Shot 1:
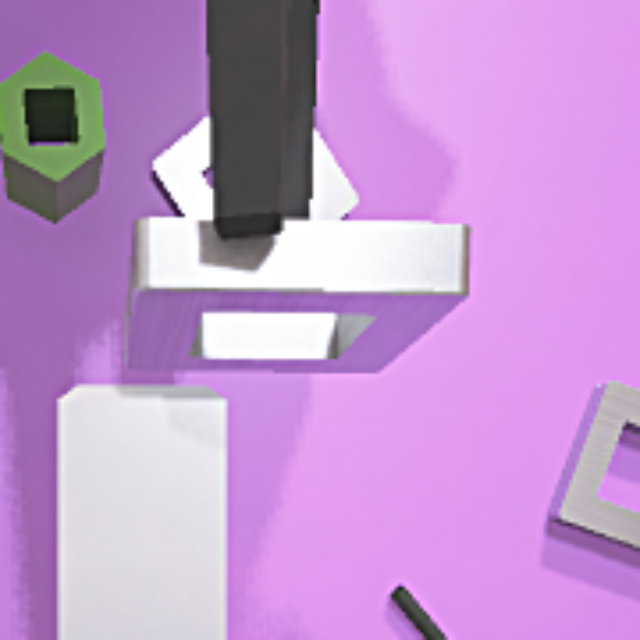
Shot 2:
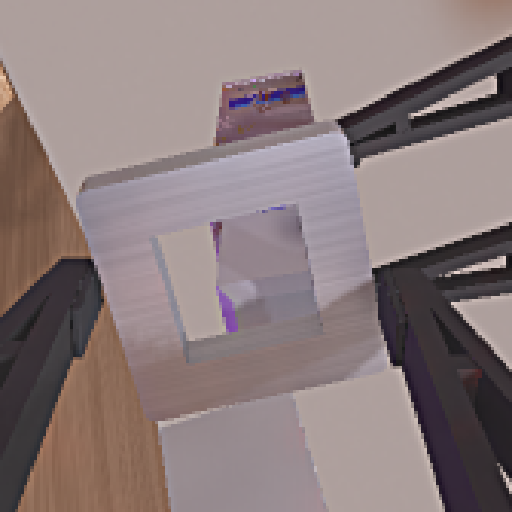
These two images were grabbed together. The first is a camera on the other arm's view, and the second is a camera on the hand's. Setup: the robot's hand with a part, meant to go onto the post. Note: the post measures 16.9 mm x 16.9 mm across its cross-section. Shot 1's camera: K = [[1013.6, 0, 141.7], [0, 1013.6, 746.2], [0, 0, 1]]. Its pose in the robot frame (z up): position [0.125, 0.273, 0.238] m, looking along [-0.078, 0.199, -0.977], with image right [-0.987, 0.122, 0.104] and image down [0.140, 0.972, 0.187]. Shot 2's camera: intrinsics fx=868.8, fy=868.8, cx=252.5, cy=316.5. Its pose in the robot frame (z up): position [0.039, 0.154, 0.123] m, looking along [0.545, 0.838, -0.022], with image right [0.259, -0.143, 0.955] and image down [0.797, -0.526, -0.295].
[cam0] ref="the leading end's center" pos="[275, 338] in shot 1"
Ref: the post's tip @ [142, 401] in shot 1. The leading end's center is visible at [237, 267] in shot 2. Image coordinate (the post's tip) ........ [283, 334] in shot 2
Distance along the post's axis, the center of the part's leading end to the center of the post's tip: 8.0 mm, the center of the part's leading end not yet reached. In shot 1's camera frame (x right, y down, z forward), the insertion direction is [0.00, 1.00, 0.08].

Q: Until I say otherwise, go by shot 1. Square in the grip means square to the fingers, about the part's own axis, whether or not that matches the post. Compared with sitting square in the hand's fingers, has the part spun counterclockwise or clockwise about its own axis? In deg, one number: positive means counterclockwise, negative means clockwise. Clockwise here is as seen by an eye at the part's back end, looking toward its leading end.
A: 15

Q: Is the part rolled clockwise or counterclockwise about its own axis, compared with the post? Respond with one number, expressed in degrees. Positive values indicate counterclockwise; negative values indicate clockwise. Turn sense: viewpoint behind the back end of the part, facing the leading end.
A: 3

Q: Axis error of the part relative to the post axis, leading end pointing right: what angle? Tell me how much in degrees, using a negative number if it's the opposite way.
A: 0

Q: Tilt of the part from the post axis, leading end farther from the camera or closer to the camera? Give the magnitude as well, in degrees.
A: farther, 3 degrees

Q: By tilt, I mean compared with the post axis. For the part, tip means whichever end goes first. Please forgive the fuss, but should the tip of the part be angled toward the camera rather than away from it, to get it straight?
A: Yes

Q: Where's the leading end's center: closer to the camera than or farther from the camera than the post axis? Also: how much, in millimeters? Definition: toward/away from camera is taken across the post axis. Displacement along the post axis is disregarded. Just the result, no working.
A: farther, 4.9 mm

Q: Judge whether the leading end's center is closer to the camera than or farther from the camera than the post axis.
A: farther
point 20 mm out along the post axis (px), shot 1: [142, 210]
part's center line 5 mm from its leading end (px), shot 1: [276, 291]
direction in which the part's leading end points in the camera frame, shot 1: [0.00, 0.99, 0.13]
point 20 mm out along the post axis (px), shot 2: [289, 407]
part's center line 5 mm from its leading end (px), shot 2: [239, 282]
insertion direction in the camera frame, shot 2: [0.00, -0.44, 0.90]
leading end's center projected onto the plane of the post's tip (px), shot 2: [238, 245]
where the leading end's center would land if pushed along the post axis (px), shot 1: [274, 411]

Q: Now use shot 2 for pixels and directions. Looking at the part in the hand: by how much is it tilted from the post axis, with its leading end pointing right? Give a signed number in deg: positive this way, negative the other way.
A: -3

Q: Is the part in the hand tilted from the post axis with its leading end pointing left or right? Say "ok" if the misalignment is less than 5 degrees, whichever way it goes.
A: ok

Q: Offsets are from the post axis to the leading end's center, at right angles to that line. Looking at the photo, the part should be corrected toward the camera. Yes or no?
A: No

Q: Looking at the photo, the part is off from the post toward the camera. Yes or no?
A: Yes
